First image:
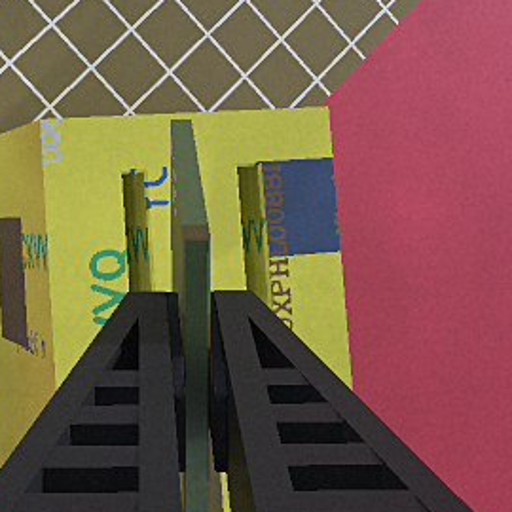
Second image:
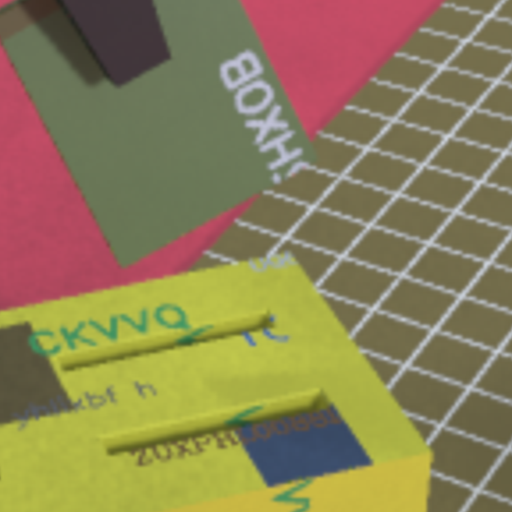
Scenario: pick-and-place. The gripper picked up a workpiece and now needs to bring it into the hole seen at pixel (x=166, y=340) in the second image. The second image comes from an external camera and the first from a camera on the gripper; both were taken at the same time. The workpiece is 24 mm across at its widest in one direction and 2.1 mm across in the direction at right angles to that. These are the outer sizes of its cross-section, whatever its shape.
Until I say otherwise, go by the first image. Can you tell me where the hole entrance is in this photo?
(140, 279)
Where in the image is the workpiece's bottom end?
(181, 229)
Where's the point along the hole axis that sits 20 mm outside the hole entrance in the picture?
(202, 288)
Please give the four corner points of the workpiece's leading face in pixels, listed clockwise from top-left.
(170, 118), (191, 118), (191, 335), (171, 335)
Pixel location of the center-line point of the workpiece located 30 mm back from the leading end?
(195, 371)
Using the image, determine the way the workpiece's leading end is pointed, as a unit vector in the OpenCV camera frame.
[0.00, -0.25, 0.97]
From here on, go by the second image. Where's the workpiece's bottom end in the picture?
(218, 212)
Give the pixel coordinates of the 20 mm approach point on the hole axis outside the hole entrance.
(168, 194)
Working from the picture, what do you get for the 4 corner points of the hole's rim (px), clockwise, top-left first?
(55, 354), (266, 311), (275, 325), (63, 369)
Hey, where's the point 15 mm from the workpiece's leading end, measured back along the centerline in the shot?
(158, 96)
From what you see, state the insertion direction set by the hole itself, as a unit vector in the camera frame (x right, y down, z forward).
[0.09, 0.82, 0.57]
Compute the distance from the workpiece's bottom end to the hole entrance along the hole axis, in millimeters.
16 mm
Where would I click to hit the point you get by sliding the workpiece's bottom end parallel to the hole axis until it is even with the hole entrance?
(214, 327)
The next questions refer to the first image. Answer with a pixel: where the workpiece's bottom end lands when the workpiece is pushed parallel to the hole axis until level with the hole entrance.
(134, 229)
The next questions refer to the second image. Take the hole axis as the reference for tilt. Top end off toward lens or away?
away
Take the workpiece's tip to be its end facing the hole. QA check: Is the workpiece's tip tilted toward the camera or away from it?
The tip is tilted 10° toward the camera.
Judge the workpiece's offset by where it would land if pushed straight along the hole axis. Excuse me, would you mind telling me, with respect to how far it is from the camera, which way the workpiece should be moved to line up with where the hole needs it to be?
Nearer the camera
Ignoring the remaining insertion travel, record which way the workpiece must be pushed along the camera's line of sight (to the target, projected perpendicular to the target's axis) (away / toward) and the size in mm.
Toward, 2 mm
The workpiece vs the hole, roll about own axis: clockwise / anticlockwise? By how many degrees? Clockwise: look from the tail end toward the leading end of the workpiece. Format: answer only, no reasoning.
0°
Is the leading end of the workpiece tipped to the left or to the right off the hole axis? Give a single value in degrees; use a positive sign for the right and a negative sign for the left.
+26
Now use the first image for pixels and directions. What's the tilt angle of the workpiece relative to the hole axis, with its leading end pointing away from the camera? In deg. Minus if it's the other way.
+16
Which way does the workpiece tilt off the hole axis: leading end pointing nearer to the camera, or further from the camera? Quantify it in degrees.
further, 16°
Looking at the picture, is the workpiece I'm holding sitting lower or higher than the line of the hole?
higher
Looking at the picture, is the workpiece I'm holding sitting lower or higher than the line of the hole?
higher
